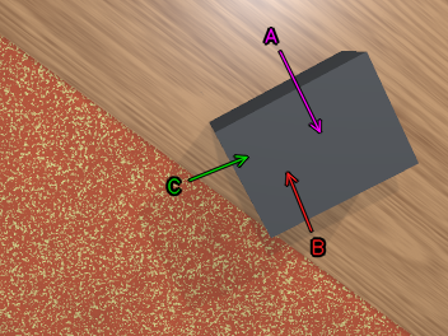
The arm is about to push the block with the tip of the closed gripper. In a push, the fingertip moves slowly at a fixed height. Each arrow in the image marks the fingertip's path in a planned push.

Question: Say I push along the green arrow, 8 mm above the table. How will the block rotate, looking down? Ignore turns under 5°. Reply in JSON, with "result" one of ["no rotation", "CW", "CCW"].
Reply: {"result": "no rotation"}
